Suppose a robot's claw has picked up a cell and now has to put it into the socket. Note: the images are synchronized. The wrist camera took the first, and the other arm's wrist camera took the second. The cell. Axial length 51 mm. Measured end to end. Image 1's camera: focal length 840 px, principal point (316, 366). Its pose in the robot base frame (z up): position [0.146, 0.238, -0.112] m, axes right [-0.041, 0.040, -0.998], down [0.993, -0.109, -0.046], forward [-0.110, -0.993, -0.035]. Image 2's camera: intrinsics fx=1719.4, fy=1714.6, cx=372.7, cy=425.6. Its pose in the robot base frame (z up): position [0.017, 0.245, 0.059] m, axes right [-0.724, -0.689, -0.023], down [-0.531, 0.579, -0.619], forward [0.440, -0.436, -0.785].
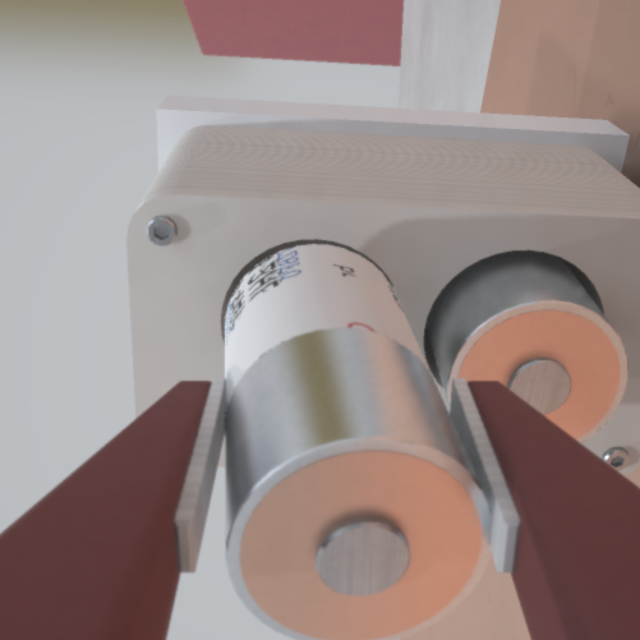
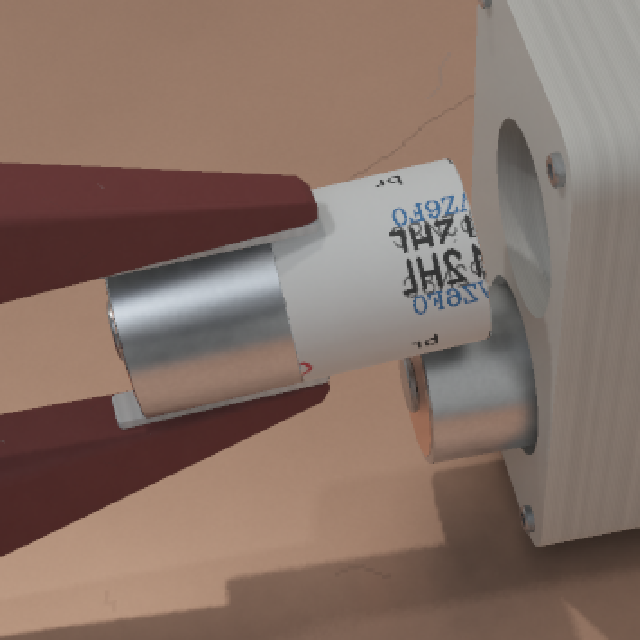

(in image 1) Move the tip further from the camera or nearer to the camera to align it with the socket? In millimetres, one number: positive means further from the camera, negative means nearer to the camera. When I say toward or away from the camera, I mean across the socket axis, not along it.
4

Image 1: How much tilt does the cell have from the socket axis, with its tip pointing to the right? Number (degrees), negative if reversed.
-5

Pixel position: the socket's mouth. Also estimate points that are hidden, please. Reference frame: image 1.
(311, 325)

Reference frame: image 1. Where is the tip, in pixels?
(313, 326)

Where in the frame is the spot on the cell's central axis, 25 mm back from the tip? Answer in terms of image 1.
(332, 415)

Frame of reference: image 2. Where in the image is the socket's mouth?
(522, 219)

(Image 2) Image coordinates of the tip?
(470, 248)

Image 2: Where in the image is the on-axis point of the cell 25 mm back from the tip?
(297, 288)

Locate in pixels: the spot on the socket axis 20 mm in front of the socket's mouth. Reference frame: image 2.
(385, 242)

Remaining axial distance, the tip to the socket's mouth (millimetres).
9 mm

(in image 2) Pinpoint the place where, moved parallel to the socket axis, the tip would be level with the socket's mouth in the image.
(529, 238)

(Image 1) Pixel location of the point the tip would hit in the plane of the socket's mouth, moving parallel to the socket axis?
(312, 302)

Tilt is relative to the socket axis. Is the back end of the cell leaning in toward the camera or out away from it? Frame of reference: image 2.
away

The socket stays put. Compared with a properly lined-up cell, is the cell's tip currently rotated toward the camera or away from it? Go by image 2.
The tip is rotated 4° toward the camera.
